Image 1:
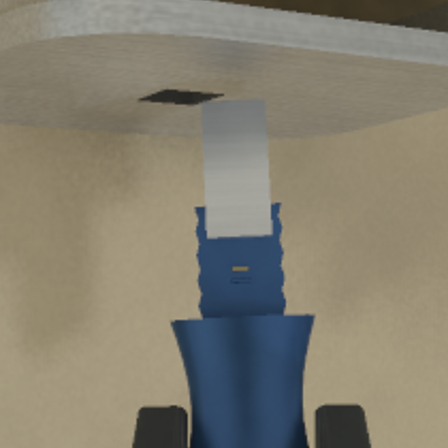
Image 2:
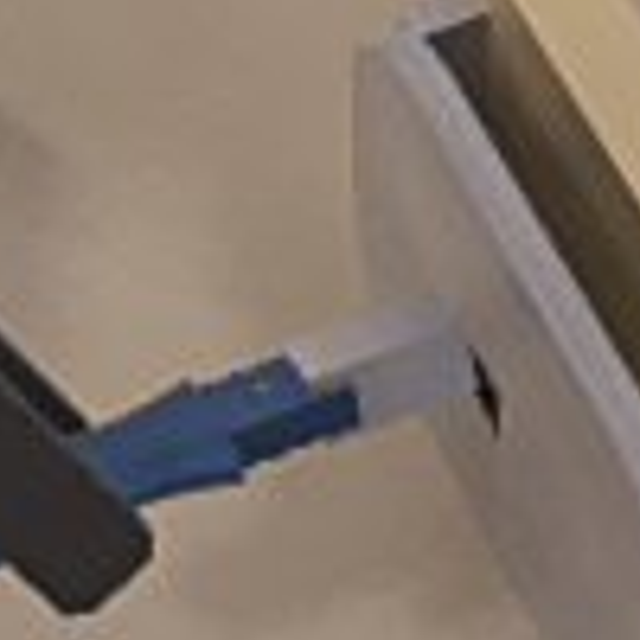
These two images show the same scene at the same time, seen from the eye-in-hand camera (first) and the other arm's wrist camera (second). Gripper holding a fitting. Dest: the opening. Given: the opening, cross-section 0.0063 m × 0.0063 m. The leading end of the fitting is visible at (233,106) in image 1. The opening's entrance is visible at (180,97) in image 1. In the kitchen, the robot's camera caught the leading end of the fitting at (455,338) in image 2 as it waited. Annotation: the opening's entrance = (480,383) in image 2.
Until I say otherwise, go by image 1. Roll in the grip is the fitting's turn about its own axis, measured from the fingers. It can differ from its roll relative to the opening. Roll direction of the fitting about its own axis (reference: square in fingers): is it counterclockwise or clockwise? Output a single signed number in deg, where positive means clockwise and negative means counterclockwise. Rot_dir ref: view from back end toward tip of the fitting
+1
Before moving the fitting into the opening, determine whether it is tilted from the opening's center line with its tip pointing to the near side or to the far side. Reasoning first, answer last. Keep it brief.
If it were straight, the fitting would be seen about 80° from end-on
It's seen about 77° from end-on
Its back end leans 80 - 77 = 3° to the near side, so its tip points to the far side
Final answer: Far side
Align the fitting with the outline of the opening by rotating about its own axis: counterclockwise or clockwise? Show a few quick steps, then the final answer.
Across its tip, its midline runs from (201,108) to (264,105)
Matched to the opening, that would run from (205,104) to (259,109)
So it's rolled about 30° counterclockwise
Final answer: Clockwise
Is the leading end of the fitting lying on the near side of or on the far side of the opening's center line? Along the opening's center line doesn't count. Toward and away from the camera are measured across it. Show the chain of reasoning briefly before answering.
Image 1: tip at (233,106), opening at (180,97)
Image 2: tip at (455,338), opening at (480,383)
Let g be the gap along the axis, d the offset away from image 1's camera, and s the offset to the right in image 1
s ≈ 5.1 mm
In image 1 it looks 0.9 mm out along the axis: 0.98 g + 0.18 d = 0.9
In image 2 it looks -3.7 mm across the axis (down is positive): 0.83 d + 0.56 s = -3.7
Solving: g = 2.4 mm, d = -7.9 mm
Final answer: Near side
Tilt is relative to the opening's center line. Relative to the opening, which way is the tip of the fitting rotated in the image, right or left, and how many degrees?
Left, 2 degrees
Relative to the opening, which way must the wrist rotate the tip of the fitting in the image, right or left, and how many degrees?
Right, 2 degrees
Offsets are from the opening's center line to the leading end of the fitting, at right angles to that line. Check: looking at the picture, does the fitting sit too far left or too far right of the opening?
Too far right
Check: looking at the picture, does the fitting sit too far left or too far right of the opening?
Too far right
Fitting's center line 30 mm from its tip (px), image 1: (248,437)
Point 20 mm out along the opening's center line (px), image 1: (182,299)
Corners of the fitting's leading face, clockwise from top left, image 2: (432,289), (465,321), (479,389), (446,355)
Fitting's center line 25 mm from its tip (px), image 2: (144,456)
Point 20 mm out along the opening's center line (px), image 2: (242,480)
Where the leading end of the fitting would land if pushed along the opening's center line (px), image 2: (485,326)
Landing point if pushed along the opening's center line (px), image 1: (232,81)
